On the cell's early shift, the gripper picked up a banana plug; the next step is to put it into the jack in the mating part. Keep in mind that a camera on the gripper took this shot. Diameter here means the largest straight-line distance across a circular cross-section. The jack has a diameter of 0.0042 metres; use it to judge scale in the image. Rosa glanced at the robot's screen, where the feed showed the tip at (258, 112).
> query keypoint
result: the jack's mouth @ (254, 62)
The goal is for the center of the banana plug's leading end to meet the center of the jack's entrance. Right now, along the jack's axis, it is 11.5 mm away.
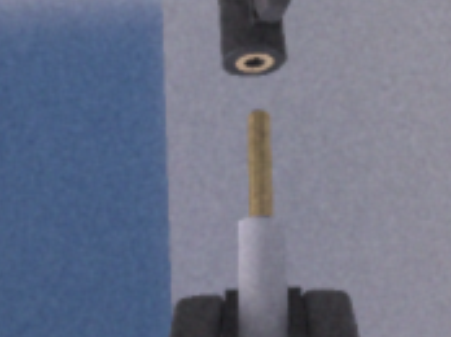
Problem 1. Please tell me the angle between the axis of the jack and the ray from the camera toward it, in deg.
63°
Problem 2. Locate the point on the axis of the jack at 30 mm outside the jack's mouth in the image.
(269, 232)
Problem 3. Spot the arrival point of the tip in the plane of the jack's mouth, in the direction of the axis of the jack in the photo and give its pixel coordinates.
(253, 53)
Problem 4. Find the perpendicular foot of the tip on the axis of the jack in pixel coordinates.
(260, 121)
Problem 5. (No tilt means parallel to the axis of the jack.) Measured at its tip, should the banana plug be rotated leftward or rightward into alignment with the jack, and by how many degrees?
Leftward, 4°
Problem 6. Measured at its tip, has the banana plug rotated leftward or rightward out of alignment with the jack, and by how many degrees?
Rightward, 4°
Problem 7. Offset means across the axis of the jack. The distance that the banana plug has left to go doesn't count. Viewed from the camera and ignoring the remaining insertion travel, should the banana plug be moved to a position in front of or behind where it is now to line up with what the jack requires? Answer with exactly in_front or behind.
behind
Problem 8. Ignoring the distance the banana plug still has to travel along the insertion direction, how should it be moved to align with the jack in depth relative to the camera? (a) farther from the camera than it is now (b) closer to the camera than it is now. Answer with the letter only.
a
